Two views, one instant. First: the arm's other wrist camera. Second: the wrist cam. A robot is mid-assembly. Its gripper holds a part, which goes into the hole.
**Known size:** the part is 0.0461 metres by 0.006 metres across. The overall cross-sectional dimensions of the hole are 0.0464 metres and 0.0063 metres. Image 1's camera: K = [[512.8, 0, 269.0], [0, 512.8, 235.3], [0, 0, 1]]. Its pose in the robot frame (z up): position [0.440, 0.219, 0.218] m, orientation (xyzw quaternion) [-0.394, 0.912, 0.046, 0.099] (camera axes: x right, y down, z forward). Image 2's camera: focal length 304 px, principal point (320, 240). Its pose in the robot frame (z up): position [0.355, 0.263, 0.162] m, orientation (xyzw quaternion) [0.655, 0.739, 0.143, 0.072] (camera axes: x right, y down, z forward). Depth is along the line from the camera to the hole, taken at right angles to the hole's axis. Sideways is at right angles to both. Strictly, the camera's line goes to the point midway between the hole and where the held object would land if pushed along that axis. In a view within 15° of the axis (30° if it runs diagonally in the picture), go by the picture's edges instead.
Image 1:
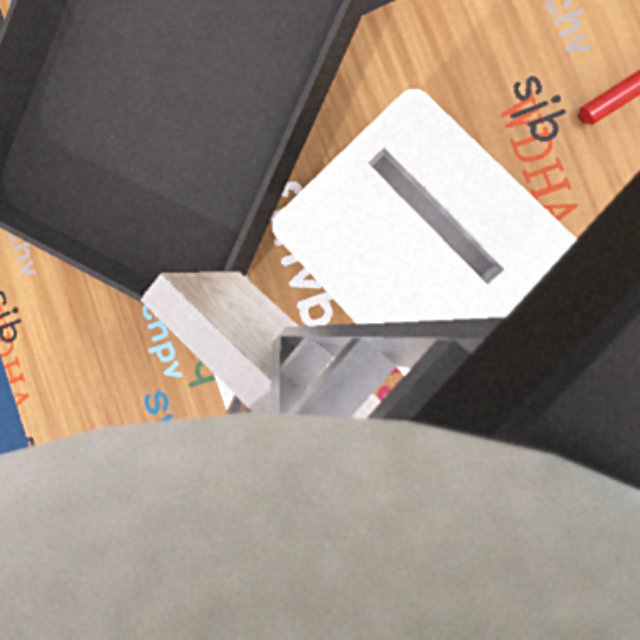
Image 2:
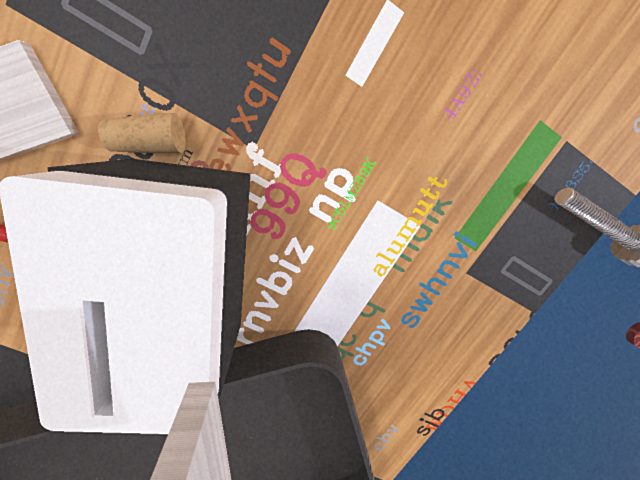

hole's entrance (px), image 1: (434, 214)
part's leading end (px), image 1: (302, 346)
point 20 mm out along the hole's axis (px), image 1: (442, 211)
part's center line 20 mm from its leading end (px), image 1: (279, 361)
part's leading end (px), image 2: (214, 446)
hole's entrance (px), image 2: (97, 363)
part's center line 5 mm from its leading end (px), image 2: (209, 466)
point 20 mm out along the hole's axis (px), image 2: (53, 414)
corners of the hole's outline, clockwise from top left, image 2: (81, 301), (102, 303), (112, 417), (93, 416)
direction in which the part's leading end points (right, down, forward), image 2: [-0.07, -0.39, 0.92]
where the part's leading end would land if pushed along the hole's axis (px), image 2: (234, 368)
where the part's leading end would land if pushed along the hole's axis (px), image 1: (317, 324)
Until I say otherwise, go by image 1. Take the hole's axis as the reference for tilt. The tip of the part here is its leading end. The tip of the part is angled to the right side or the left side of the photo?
It is angled to the right side.
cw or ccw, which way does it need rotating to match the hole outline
cw
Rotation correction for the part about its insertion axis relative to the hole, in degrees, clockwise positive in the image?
+7
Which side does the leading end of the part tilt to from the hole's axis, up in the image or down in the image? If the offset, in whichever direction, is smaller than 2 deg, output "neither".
down
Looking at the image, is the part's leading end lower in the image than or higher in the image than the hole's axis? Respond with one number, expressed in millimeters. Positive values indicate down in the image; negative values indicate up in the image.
31.4
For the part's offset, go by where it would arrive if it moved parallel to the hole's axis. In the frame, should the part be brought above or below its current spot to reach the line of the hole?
Above
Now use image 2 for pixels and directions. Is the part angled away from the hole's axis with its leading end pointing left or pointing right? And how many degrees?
2 deg left
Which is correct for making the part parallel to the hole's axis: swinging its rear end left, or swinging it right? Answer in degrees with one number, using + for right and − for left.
-2
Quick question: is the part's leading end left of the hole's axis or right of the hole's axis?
right
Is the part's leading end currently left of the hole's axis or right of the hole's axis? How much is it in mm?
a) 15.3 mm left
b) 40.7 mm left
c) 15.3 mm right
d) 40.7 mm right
d
